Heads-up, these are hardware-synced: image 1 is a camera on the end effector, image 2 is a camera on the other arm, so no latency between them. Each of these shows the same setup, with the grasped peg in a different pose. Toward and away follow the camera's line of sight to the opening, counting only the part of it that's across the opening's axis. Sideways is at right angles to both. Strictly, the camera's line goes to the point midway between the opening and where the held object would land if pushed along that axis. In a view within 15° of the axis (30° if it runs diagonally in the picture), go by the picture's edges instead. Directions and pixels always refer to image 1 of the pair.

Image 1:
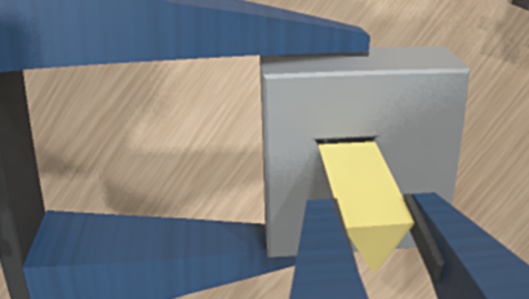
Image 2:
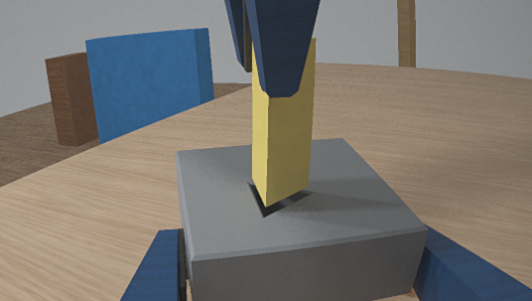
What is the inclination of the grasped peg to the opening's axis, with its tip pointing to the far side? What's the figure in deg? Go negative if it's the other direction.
0
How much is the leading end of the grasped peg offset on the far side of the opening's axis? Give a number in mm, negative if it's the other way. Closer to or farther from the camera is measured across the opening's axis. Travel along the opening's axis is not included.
0.0
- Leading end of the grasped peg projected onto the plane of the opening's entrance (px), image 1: [345, 155]
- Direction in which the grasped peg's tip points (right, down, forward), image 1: [-0.01, -0.45, 0.89]

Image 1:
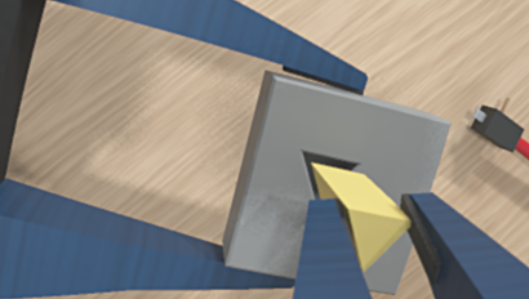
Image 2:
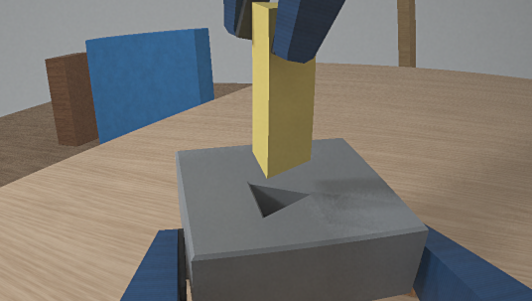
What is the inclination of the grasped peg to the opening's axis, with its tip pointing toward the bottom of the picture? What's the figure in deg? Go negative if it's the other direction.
0
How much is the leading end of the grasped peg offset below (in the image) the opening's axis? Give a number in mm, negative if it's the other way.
0.1
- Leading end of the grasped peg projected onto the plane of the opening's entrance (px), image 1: [326, 175]
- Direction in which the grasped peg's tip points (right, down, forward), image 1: [-0.07, -0.22, 0.97]

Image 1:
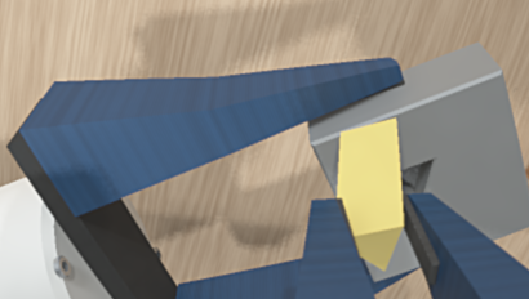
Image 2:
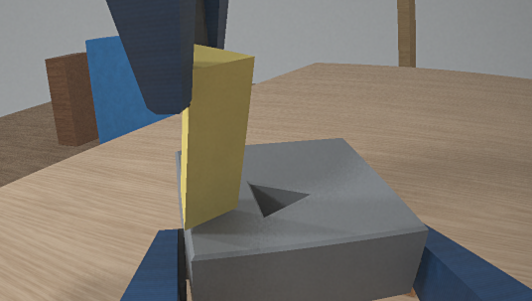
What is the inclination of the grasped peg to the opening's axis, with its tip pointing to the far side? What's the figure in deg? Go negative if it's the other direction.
-5
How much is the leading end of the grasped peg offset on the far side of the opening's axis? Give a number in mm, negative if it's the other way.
-14.7
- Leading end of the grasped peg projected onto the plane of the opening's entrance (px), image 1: [372, 134]
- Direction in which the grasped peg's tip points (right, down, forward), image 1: [0.17, -0.62, 0.76]
